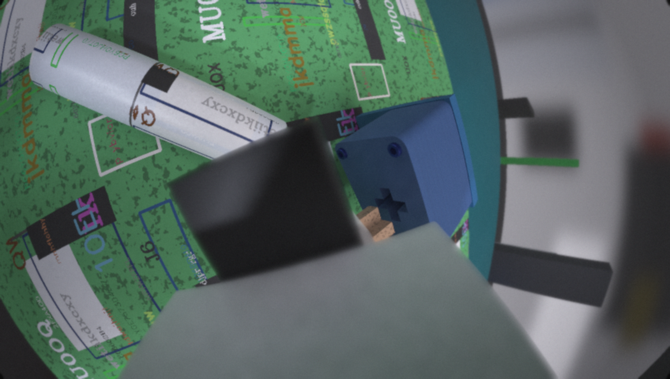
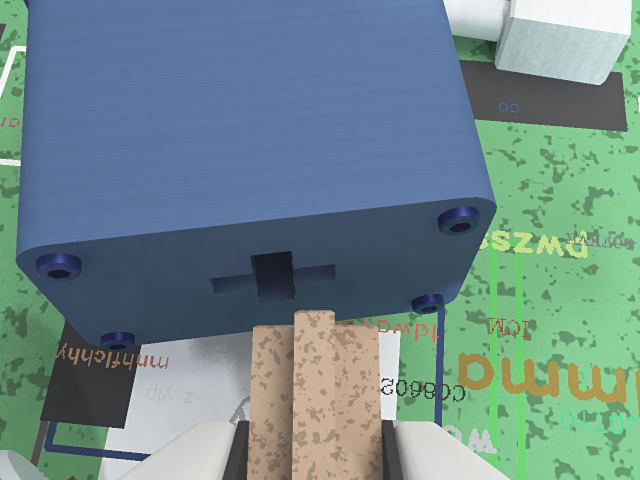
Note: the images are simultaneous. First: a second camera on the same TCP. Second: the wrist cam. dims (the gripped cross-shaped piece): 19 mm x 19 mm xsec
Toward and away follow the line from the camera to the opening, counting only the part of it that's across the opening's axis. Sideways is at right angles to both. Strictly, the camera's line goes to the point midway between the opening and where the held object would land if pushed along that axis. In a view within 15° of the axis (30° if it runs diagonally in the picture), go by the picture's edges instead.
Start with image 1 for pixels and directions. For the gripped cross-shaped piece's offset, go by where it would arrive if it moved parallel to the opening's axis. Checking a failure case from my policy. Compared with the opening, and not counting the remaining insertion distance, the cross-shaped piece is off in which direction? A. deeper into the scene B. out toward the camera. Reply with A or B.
A

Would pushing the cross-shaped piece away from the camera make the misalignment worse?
Yes

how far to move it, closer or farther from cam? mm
closer, 6.0 mm

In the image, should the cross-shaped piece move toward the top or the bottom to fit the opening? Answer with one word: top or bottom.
top

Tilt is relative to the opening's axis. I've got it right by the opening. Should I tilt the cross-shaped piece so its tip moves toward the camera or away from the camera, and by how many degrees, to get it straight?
Tip toward the camera, 4°

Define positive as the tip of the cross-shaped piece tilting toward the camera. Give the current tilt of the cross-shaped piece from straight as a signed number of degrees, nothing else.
-4

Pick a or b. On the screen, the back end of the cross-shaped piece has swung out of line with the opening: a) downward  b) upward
b

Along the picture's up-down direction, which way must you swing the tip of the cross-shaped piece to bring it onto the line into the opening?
Upward
